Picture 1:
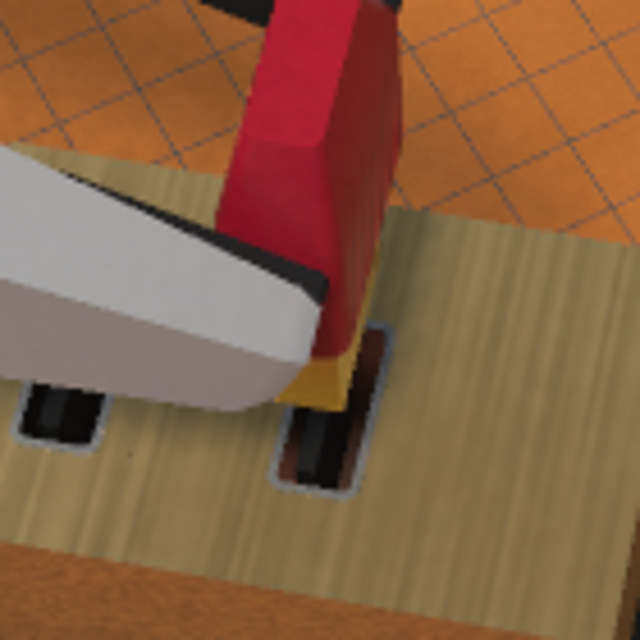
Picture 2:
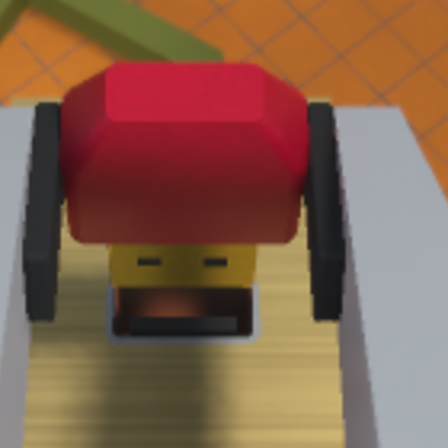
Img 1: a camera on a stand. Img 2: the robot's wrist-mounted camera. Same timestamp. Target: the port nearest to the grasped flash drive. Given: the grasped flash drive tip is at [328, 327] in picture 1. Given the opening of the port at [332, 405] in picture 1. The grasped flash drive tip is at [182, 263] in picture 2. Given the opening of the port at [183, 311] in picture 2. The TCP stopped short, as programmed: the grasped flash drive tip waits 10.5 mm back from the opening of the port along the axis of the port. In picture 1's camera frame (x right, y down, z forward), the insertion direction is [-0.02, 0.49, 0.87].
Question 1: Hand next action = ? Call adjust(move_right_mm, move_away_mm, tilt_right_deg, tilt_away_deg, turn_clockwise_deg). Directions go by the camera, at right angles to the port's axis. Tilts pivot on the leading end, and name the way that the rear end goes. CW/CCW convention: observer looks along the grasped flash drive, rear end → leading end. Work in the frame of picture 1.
adjust(-0.2, 0.0, 0, 0, 0)
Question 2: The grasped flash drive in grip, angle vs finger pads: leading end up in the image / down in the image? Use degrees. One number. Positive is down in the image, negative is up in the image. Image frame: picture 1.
0
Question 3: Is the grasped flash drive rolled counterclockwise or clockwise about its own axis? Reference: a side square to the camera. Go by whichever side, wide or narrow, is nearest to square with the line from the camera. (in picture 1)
Clockwise
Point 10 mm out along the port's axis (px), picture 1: [325, 331]
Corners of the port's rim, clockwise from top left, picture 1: [316, 319], [389, 331], [349, 493], [275, 480]
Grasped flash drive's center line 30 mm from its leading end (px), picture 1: [302, 69]
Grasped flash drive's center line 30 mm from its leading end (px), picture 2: [184, 97]
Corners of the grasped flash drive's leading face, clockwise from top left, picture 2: [111, 238], [253, 238], [254, 288], [110, 287]
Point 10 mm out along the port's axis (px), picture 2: [182, 268]
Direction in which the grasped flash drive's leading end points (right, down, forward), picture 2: [-0.01, 0.41, 0.91]
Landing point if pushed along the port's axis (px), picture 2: [182, 308]
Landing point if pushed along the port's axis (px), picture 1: [336, 405]
